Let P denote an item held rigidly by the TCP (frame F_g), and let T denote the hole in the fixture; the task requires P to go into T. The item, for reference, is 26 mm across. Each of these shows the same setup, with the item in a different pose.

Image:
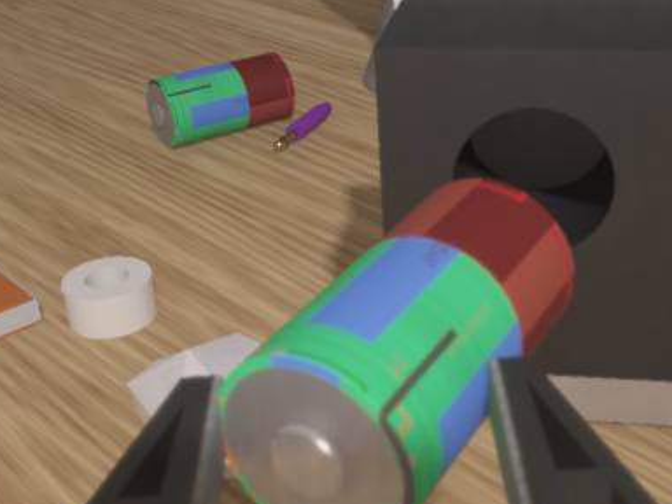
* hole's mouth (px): [533, 184]
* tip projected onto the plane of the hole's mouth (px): [503, 181]

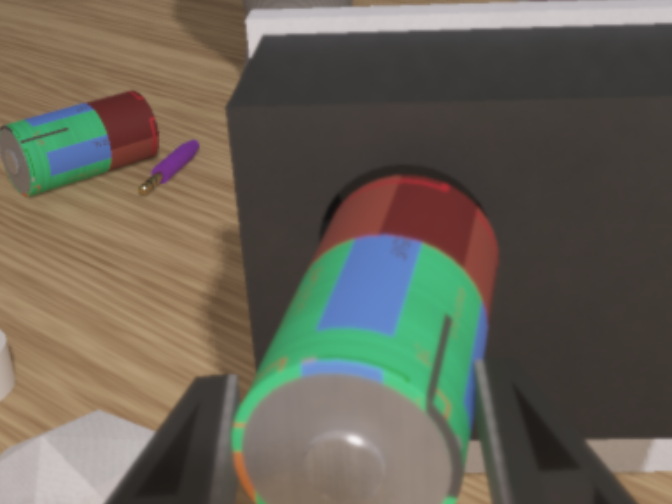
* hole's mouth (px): [405, 243]
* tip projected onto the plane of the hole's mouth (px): [413, 231]

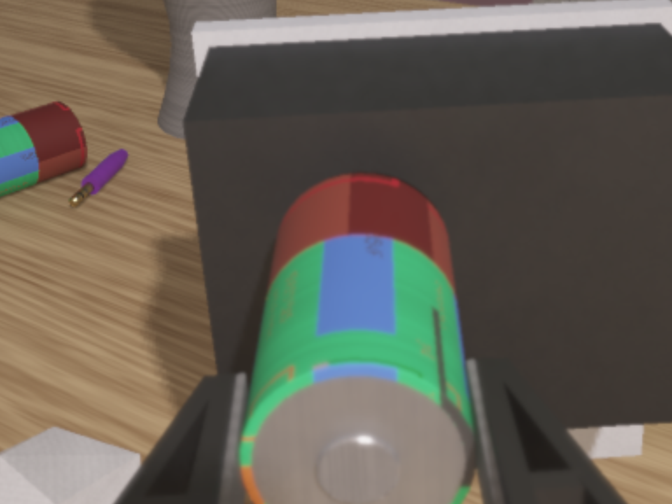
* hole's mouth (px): [363, 249]
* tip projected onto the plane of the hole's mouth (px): [361, 221]

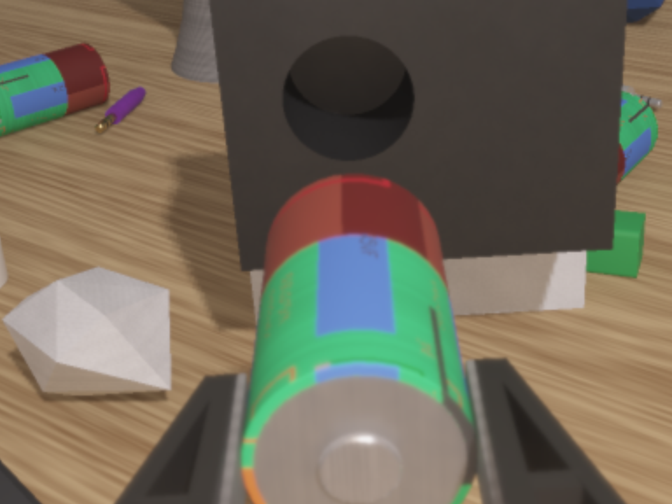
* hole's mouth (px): [348, 100]
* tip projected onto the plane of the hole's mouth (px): [348, 100]

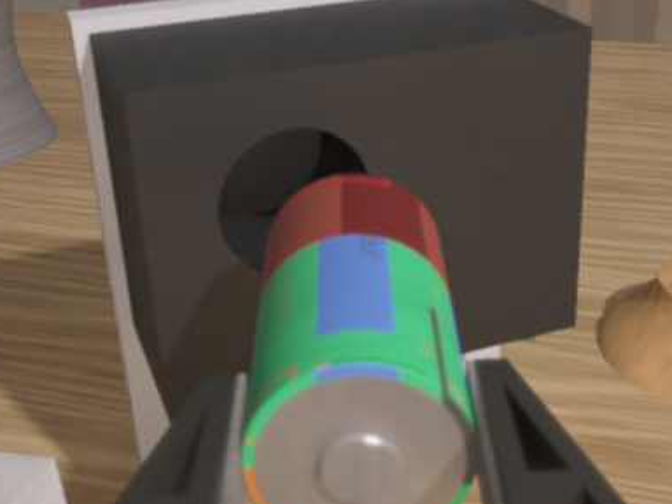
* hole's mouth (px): [296, 203]
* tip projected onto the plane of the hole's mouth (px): [302, 190]

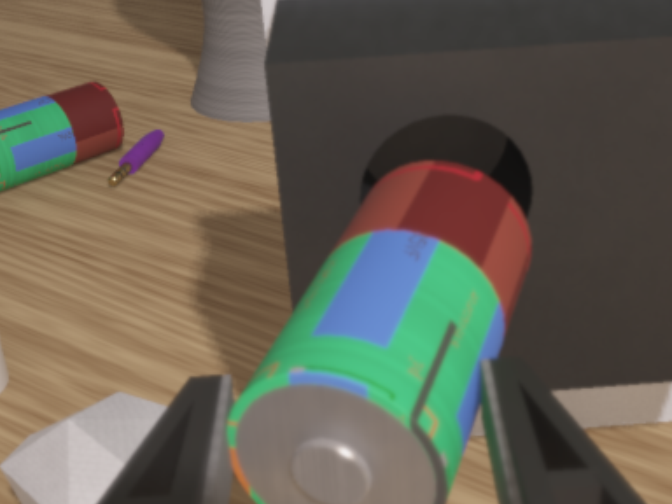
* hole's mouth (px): [446, 196]
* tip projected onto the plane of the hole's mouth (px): [438, 205]

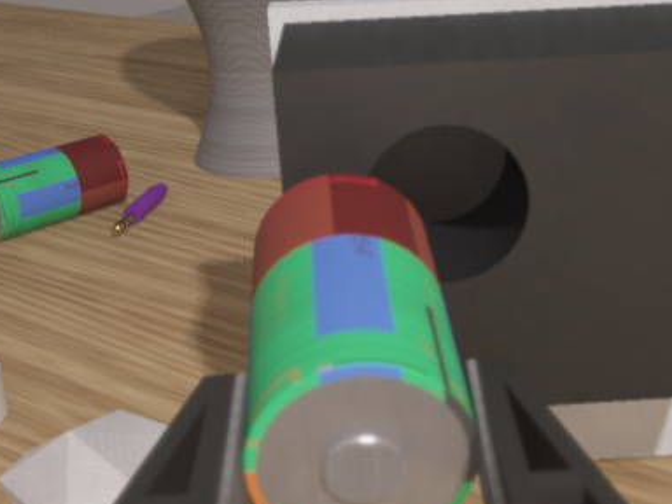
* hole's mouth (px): [445, 205]
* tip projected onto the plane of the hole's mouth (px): [340, 220]

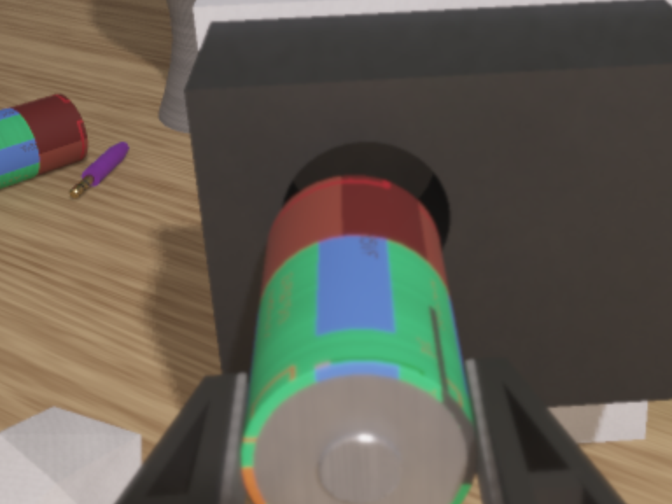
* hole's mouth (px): [366, 221]
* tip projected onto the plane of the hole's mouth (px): [352, 221]
